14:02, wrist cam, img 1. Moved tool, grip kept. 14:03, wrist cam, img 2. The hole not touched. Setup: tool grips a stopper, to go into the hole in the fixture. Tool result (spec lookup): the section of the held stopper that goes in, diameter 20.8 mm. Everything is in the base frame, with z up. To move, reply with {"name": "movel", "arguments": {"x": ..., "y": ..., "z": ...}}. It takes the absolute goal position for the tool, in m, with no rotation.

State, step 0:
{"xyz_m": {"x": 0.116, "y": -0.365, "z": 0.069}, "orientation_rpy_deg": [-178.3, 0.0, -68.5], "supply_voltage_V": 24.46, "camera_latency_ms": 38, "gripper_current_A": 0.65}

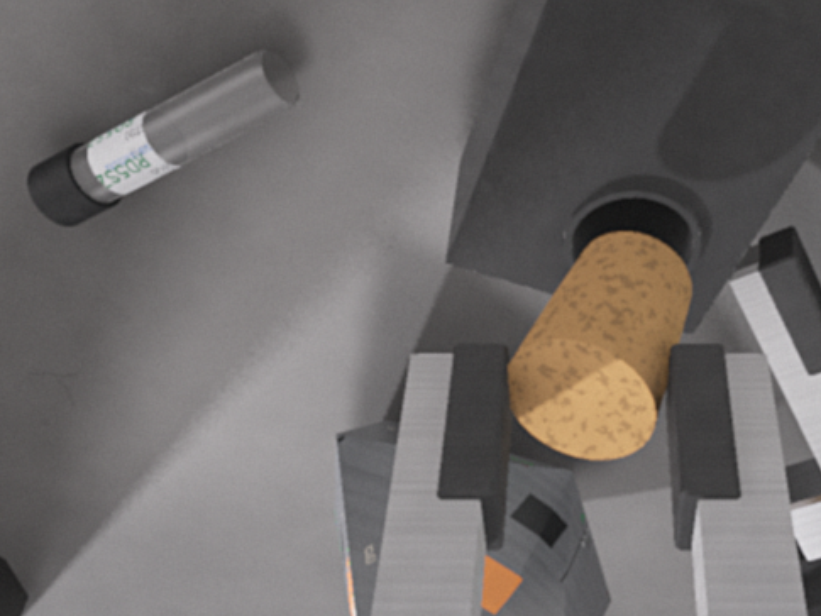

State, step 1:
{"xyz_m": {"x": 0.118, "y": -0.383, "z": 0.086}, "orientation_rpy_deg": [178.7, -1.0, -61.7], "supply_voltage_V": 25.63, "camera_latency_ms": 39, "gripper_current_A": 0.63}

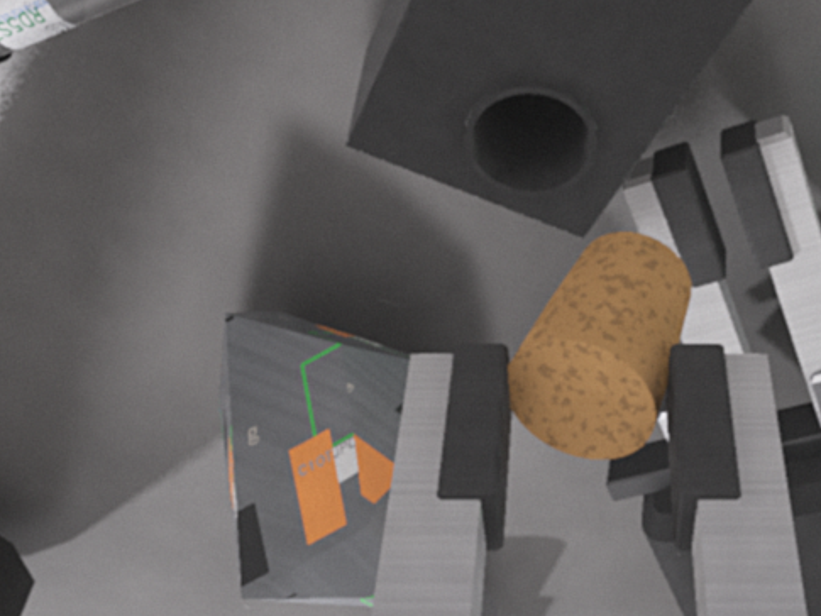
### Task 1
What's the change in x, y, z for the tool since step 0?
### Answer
{"x": 0.002, "y": -0.018, "z": 0.017}
